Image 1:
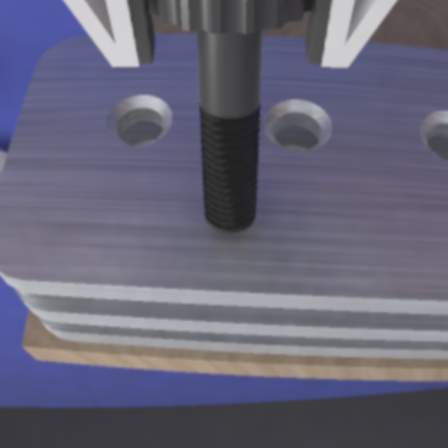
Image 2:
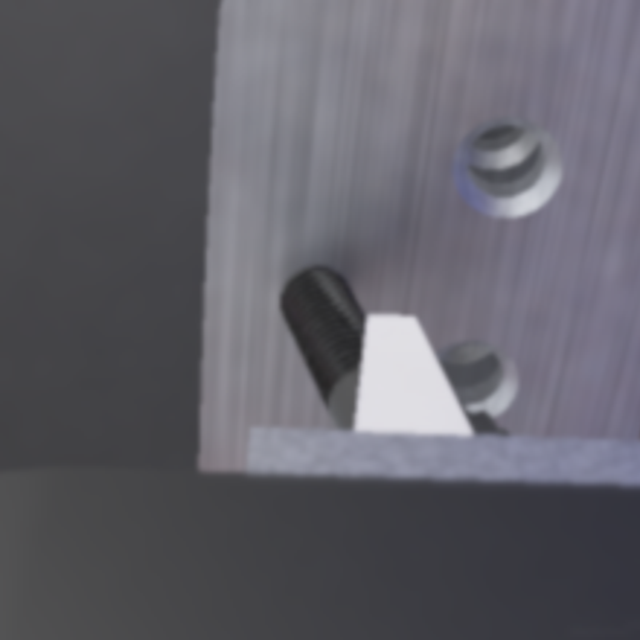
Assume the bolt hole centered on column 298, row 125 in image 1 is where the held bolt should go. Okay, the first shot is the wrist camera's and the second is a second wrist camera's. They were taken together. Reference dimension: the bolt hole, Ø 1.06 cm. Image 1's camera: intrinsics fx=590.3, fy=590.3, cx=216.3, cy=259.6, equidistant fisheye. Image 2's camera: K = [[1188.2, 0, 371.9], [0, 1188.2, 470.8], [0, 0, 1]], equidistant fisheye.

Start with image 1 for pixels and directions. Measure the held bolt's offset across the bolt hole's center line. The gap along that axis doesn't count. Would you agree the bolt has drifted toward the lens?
Yes
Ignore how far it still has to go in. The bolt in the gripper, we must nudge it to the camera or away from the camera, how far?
Away from the camera, 24.0 mm.
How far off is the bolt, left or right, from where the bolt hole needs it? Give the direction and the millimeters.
12.3 mm left
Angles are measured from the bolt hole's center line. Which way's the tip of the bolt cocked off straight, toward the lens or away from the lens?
Toward
